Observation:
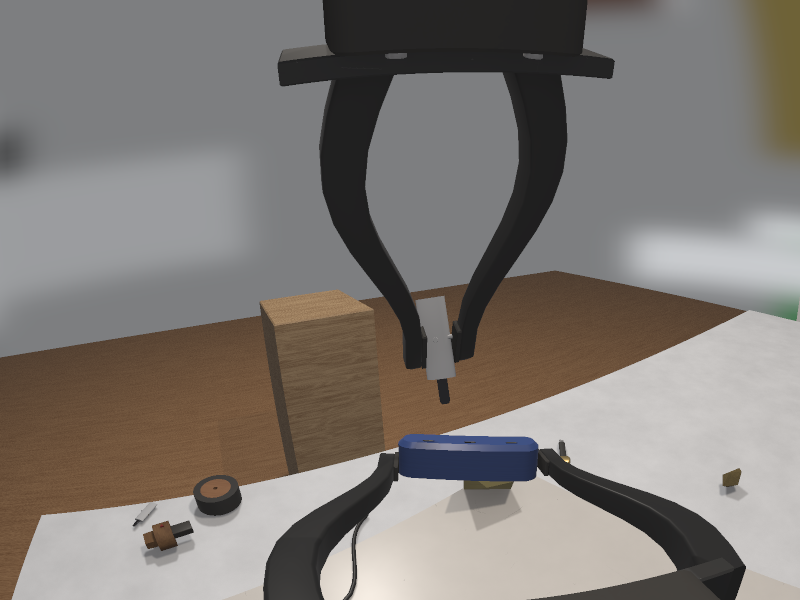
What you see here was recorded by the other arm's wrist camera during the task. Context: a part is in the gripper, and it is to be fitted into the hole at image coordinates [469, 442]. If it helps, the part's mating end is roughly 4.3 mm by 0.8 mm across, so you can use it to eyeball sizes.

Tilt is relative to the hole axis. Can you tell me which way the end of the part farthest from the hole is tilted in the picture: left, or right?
Left
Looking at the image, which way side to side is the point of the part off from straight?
Right
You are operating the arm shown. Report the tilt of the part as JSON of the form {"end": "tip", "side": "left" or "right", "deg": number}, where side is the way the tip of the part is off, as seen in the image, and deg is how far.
{"end": "tip", "side": "right", "deg": 8}
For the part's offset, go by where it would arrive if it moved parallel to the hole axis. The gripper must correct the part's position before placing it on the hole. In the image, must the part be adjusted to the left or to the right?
To the right
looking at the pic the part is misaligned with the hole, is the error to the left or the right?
to the left
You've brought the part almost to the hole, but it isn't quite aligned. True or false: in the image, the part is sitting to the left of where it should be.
True
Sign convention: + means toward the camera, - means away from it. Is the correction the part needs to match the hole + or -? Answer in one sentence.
The correction is -.
